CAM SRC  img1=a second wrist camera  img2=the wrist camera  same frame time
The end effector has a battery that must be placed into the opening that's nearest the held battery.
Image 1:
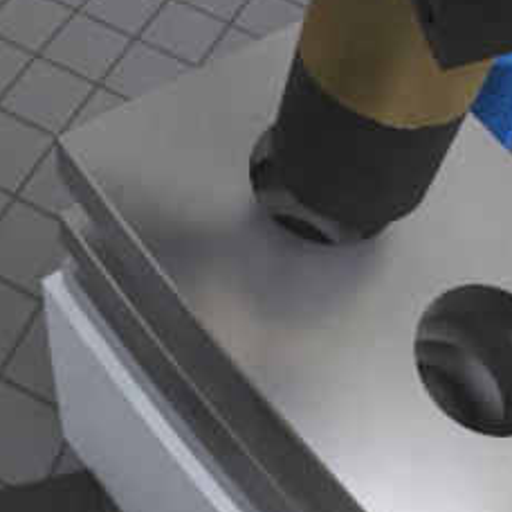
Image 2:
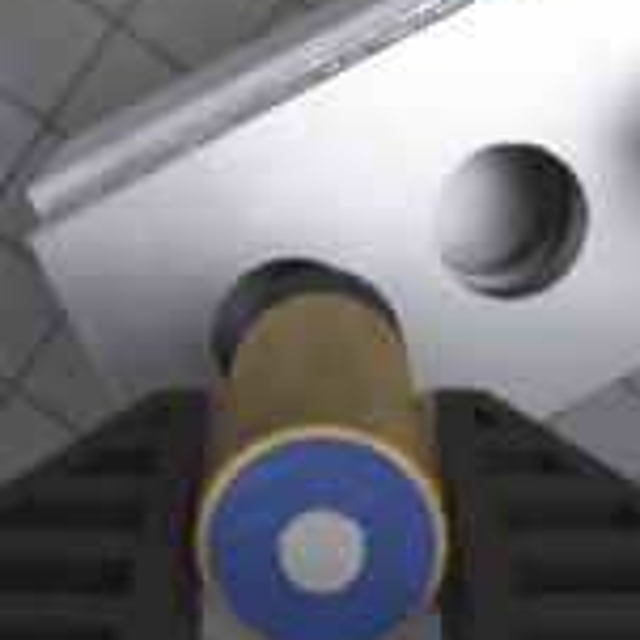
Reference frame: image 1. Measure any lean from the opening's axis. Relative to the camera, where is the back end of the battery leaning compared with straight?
Away from the camera
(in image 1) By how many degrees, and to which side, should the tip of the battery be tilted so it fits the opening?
3.4° to the left
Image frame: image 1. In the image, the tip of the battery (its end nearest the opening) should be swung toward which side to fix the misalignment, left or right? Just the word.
left
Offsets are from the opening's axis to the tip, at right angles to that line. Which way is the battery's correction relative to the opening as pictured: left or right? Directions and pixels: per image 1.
Left
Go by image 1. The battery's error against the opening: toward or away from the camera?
Toward
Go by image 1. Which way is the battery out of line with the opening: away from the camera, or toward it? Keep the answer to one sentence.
It is out of line toward the camera.
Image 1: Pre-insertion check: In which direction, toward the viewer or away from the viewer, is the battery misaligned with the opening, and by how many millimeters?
Toward the viewer, 2.0 mm
